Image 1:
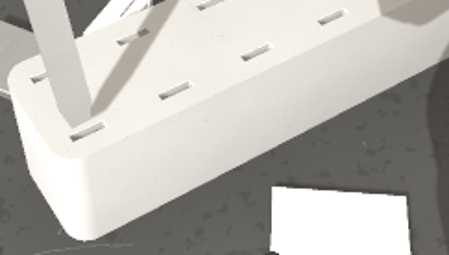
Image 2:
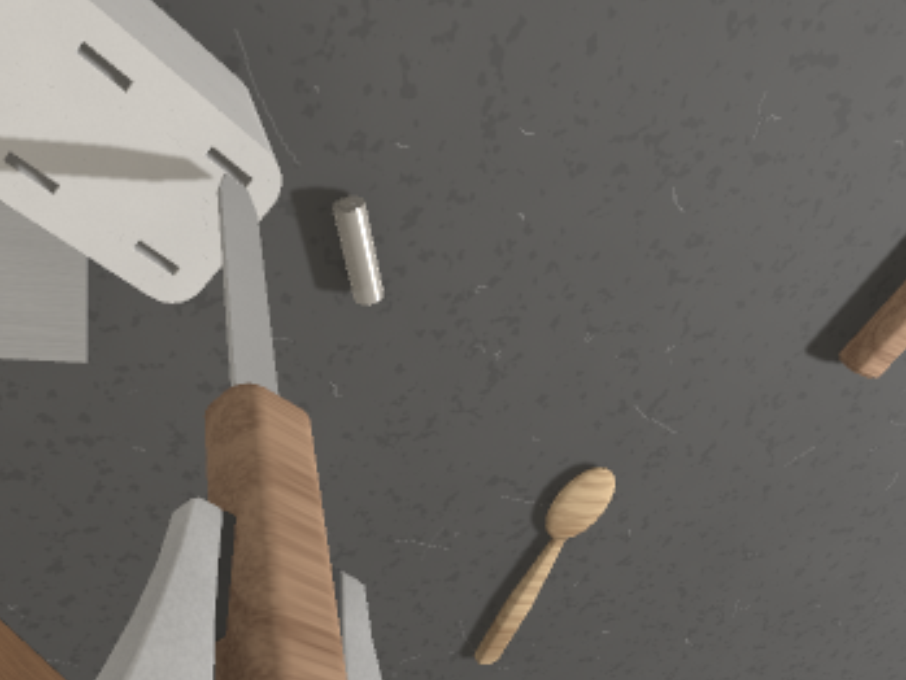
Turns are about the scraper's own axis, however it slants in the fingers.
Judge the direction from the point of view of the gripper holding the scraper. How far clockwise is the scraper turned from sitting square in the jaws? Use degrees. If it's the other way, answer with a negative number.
1
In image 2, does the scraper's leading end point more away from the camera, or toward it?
away
